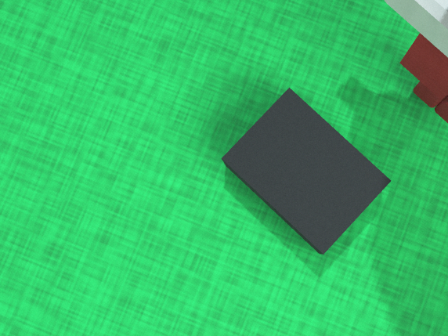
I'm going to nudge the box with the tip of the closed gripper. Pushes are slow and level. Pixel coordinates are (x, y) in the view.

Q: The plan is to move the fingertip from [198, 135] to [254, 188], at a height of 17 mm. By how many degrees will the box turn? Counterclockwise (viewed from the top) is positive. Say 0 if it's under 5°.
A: 27
